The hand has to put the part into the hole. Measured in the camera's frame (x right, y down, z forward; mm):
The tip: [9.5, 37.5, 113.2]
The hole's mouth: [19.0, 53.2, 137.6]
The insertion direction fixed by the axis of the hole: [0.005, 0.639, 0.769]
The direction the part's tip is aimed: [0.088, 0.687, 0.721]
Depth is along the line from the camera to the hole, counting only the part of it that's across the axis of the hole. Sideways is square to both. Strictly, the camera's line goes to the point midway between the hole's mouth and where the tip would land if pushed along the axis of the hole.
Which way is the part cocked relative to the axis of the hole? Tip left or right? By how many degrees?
Right, 5.7°
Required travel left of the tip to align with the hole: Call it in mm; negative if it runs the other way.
-8
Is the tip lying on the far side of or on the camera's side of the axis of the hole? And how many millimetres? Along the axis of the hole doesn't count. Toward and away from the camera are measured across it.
Camera's side, 6 mm
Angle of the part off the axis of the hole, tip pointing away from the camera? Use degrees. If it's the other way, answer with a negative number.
-2.4
